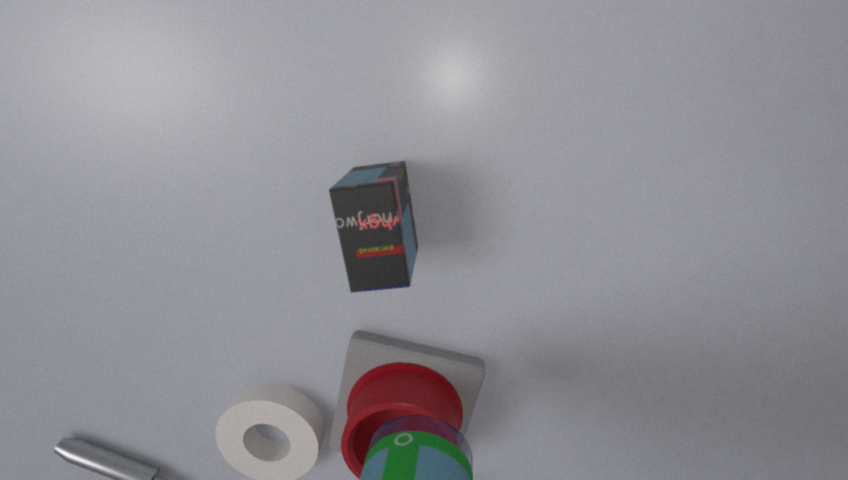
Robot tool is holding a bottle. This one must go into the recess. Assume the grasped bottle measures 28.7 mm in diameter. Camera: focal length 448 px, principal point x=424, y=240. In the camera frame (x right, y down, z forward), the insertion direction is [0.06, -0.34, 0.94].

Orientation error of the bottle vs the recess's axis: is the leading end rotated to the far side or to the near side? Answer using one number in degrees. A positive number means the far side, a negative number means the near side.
0
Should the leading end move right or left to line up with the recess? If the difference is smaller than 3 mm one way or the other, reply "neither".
left
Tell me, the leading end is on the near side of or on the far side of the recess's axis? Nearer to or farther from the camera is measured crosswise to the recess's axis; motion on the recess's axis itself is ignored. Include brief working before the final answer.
Leading end at x=421, y=451, recess at x=398, y=451
Gap along the axis ≈ 21.2 mm
Pushed straight in, it lands at x=425, y=400
Its miss has a component of 54.5 px to the near side
Scale that way ≈ 2.38 px/mm
Offset = 54.5 / 2.38 = 22.9 mm
Final answer: near side
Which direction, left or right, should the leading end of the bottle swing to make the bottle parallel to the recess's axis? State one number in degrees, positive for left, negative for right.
3
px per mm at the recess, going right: 2.9
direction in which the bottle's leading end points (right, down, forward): [0.11, -0.34, 0.93]
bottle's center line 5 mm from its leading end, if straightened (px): x=420, y=466
